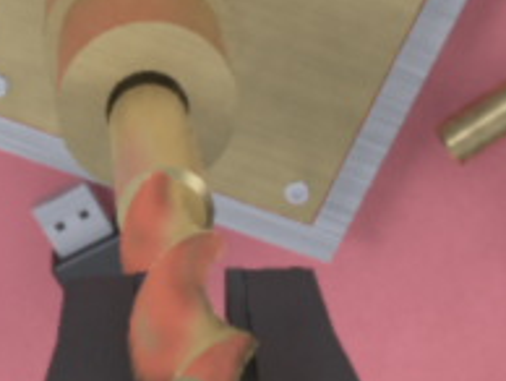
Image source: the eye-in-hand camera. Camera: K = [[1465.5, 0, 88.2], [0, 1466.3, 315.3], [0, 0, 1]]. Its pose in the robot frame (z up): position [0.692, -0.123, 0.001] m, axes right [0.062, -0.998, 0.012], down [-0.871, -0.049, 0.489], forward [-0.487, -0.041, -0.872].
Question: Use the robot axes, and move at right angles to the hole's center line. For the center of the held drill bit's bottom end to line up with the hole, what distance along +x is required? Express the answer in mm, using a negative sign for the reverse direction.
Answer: 0.7

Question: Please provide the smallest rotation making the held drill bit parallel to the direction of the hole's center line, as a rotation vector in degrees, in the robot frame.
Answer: [1, -9, 0]

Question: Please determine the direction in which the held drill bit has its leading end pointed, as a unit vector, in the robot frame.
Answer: [-0.15, -0.01, -0.99]

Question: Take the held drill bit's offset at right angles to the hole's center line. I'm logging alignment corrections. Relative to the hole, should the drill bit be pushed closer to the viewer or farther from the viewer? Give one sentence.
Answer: It should be pushed closer to the viewer.

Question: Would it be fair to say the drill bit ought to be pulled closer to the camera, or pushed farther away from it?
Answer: pulled

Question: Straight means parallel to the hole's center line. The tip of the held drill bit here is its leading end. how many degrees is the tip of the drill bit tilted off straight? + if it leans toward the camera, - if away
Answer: -8°
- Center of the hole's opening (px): (147, 110)
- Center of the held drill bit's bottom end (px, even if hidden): (148, 121)
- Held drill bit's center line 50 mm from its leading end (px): (173, 250)
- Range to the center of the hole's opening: 18.1 cm
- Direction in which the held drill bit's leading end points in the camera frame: [-0.01, -0.35, 0.94]
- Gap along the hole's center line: 2.0 mm
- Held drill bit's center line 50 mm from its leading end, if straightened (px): (174, 325)
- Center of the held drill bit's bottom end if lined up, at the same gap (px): (148, 115)
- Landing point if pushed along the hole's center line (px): (147, 115)
